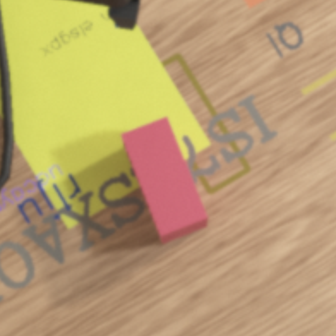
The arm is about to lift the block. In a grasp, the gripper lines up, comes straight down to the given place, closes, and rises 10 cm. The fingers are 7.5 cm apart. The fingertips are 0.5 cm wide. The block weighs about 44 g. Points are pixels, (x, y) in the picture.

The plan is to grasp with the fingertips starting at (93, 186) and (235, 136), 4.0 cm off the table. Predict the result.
The fingers miss it, and close on air.
